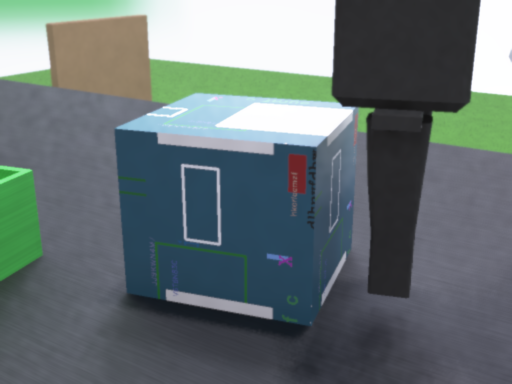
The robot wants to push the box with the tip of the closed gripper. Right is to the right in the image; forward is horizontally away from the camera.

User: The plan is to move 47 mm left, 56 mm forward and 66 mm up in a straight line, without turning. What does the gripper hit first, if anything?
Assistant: The box
